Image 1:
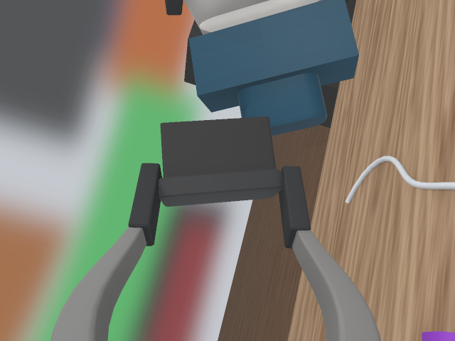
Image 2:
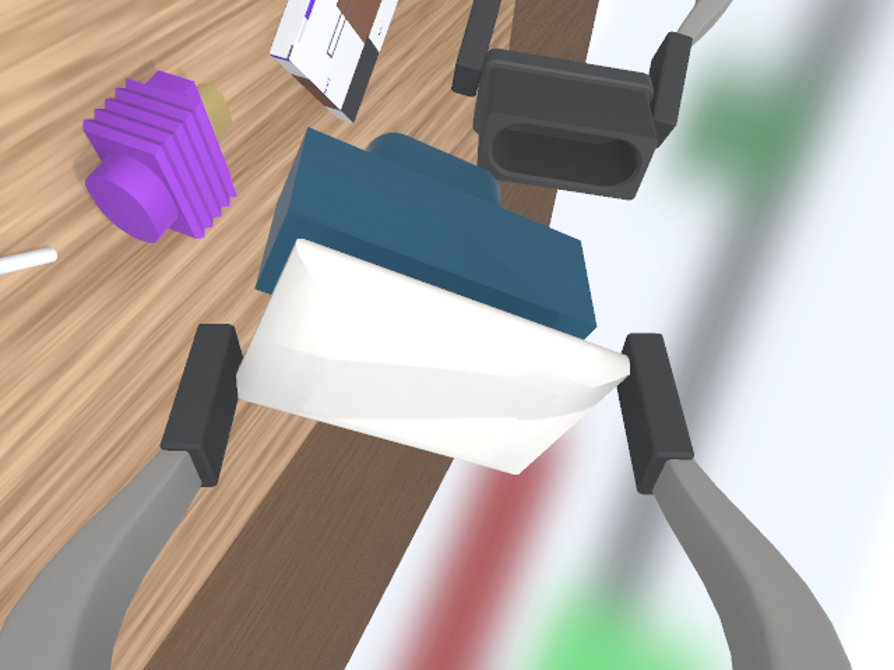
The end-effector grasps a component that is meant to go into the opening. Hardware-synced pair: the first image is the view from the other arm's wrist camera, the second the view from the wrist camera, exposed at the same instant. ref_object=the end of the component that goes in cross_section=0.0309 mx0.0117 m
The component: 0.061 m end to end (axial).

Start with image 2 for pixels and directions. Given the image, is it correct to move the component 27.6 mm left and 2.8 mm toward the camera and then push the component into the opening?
Not yet. That move goes the wrong way. Tilt the component's rear end 3 degrees left, pivoting on its tip. Turn it 19 degrees counterclockwise, as seen from its rear end. Move the component 27.6 mm right and 2.8 mm toward the camera. Then guide it straight in.

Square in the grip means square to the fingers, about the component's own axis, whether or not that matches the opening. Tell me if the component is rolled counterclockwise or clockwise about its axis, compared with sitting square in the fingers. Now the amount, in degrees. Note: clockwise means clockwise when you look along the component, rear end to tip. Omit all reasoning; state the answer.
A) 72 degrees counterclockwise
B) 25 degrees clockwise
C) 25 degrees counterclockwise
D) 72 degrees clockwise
B

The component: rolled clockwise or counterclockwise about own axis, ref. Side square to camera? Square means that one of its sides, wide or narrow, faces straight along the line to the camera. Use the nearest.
Clockwise
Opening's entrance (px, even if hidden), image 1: (214, 128)
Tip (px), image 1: (285, 128)
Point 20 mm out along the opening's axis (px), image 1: (209, 75)
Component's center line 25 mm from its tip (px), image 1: (273, 67)
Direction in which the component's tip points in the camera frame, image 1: [0.15, 0.96, -0.22]
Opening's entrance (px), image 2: (564, 158)
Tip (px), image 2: (433, 171)
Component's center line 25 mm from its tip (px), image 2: (431, 249)
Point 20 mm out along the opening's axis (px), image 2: (569, 219)
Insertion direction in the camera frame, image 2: [0.06, -0.75, 0.66]
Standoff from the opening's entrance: 1.2 mm
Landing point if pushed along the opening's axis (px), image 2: (434, 168)
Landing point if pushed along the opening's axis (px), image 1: (286, 131)
